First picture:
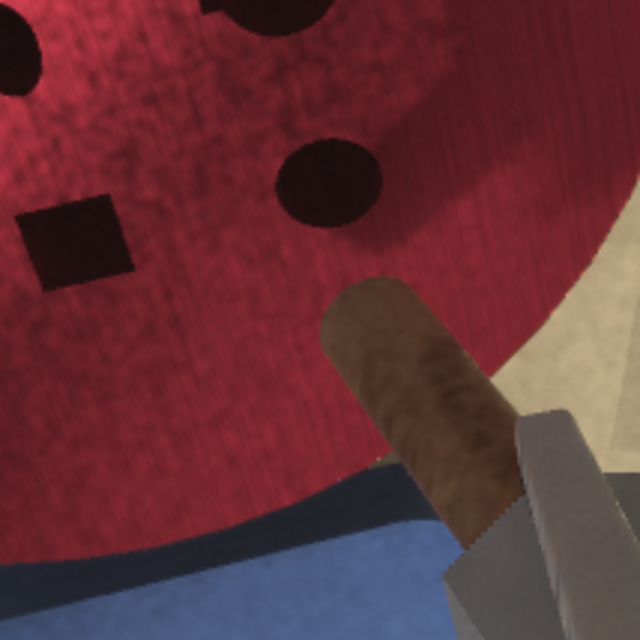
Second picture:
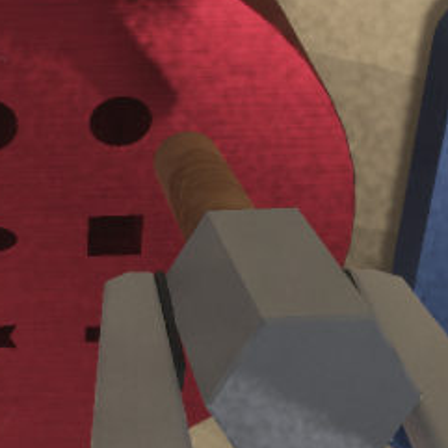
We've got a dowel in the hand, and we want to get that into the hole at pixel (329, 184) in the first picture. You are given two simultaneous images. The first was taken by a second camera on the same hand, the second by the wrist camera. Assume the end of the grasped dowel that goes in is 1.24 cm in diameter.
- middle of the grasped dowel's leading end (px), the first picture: (369, 323)
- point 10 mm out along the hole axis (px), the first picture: (339, 232)
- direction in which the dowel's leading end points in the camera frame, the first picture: [-0.29, -0.42, 0.86]
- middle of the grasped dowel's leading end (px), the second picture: (186, 162)
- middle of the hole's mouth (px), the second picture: (120, 121)
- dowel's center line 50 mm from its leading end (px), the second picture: (268, 314)
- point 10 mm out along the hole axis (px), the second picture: (127, 154)
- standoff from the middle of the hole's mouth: 13.7 mm
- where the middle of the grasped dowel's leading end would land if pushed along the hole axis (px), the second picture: (173, 116)
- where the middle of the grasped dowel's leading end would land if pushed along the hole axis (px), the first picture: (353, 252)
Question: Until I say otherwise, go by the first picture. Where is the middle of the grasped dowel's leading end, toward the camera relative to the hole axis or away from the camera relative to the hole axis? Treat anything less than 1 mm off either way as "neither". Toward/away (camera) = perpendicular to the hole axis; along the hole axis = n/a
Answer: away
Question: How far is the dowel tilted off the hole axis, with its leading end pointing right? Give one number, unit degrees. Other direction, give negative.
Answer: -16.7
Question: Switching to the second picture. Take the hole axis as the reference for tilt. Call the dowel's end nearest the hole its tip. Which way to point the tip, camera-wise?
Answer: Toward the camera.
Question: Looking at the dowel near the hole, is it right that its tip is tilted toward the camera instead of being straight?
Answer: No
